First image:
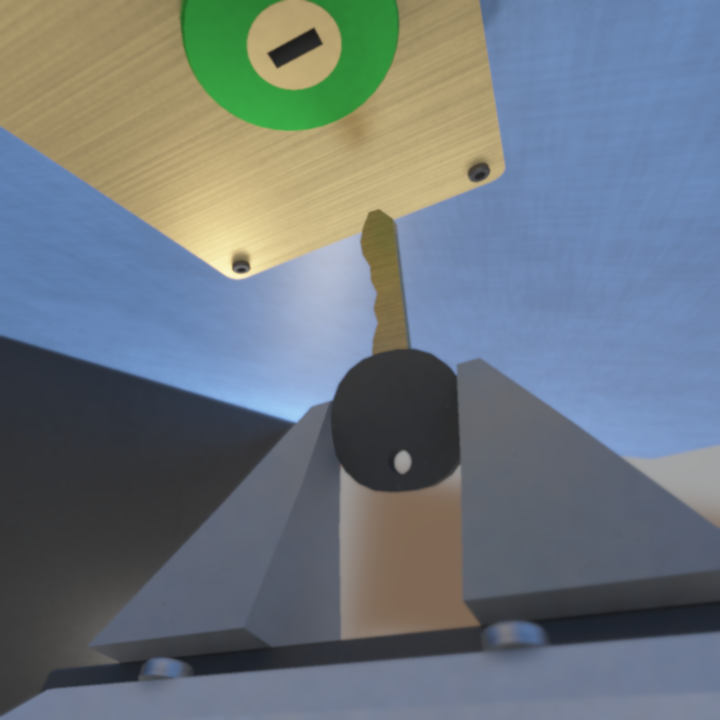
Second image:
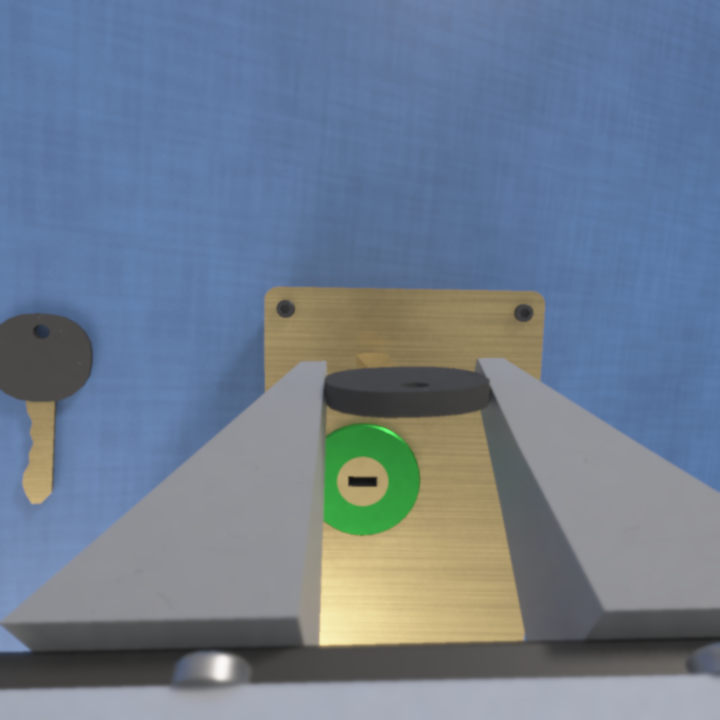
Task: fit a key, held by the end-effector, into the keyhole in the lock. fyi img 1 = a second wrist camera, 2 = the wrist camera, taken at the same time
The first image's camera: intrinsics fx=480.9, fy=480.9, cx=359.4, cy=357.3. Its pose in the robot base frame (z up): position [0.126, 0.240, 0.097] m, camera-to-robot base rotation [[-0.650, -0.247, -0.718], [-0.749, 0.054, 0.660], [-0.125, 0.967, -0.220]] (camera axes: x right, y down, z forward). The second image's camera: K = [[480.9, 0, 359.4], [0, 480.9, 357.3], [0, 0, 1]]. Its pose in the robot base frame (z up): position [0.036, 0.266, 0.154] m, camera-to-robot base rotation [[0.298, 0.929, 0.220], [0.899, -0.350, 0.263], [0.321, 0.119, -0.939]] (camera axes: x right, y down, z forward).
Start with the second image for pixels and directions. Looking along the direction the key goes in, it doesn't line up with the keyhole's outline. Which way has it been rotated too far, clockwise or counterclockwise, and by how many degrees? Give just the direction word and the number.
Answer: counterclockwise 2.0

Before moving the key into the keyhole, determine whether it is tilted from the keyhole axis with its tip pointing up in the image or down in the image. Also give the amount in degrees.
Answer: Down, 0.5°

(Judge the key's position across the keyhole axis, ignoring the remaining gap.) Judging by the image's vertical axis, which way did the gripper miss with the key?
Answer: Up

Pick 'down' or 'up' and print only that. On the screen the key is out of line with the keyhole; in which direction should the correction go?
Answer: down

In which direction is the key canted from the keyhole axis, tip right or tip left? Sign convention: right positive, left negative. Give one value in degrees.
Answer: -6.1

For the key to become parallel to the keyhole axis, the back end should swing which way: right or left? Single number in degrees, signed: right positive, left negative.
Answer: -6.1
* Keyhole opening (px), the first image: [295, 48]
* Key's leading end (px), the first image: [376, 213]
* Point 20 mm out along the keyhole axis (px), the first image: [315, 160]
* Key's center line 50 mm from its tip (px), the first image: [403, 470]
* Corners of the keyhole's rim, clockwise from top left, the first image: [266, 52], [314, 26], [323, 44], [276, 68]
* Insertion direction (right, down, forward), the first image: [-0.18, -0.93, 0.33]
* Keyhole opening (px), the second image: [362, 481]
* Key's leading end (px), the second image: [369, 357]
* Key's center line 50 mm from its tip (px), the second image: [417, 399]
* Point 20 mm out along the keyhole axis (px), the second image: [363, 516]
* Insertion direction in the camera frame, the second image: [0.00, -0.12, 0.99]
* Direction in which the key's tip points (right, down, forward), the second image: [-0.11, -0.11, 0.99]
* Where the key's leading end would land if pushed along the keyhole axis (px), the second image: [369, 354]
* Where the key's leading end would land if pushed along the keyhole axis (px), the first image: [369, 186]

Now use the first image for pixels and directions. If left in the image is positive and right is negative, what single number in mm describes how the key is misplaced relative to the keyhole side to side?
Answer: -7.4 mm

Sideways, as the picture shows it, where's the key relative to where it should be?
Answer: Too far right
